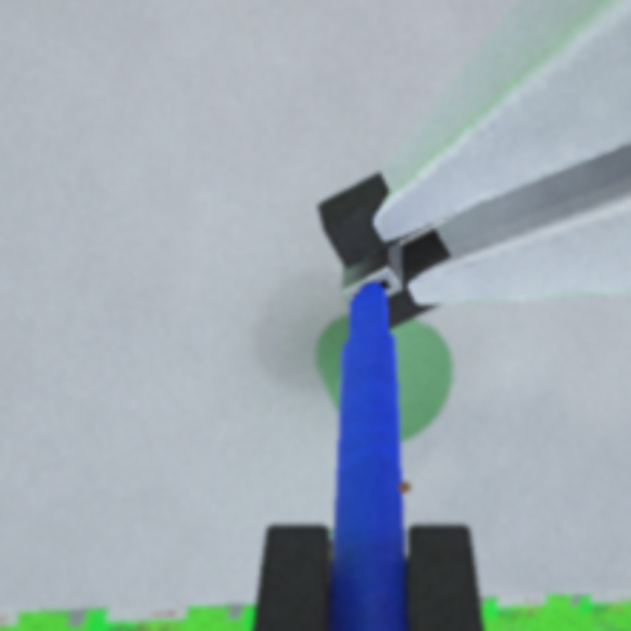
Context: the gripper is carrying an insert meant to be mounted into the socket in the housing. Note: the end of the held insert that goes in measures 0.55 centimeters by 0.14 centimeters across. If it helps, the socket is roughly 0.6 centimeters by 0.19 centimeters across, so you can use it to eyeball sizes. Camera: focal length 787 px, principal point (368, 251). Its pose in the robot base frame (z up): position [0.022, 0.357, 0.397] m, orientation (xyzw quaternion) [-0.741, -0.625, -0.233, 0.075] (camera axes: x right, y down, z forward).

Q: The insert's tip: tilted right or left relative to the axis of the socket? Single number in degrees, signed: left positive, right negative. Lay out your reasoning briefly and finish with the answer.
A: Tip at (368, 286)
50 mm back along its center line: (368, 558)
If it were straight, that would be at (368, 558)
The difference has a component of 0.0 px left
At about 10.12 px/mm, that's 0.0 / 10.12 = 0.0 mm
Its tail end leans asin(0.0 / 50) = 0° that way
So: 0

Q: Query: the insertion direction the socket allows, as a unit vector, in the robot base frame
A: [-0.26, 0.45, -0.85]

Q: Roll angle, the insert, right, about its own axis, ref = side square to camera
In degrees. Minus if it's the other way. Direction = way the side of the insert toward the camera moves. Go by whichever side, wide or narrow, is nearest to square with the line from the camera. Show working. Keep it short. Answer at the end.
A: Across its tip, its midline runs from (361, 289) to (375, 283)
Square to the camera, that would run from (360, 286) to (376, 286)
So it's rolled about 29° left
So: -29

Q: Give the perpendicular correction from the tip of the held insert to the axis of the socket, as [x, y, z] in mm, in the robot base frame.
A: [1.1, 0.5, -0.1]

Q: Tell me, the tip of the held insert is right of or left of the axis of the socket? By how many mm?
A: 0.5 mm left

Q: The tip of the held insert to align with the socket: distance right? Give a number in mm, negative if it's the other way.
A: +0.5

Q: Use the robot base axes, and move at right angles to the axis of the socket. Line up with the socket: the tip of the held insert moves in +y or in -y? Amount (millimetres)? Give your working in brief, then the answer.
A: Move right ≈ 0.5 mm, along [0.11, 0.89, 0.44]
Move away from the camera ≈ 1.1 mm, along [0.96, 0.02, -0.28]
y: 0.5 × 0.89 + 1.1 × 0.02 = 0.5 mm
So: 0.5 mm +y

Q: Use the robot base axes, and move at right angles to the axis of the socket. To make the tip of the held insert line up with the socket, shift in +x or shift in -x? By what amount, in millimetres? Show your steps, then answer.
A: Move right ≈ 0.5 mm, along [0.11, 0.89, 0.44]
Move away from the camera ≈ 1.1 mm, along [0.96, 0.02, -0.28]
x: 0.5 × 0.11 + 1.1 × 0.96 = 1.1 mm
So: 1.1 mm +x

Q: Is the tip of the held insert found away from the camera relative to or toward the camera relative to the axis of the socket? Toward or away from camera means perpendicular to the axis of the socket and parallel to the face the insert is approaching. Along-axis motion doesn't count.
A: Toward

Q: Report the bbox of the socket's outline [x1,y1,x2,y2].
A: [352, 278, 391, 304]

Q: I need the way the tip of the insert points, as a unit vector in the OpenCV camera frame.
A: [0.00, -0.50, 0.87]

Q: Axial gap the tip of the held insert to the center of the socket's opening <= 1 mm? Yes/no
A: Yes

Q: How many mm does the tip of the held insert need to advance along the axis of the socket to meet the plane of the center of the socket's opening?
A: 0.1 mm

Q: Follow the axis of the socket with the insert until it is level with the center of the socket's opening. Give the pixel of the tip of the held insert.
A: (368, 285)

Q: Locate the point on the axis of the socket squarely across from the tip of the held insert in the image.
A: (372, 292)
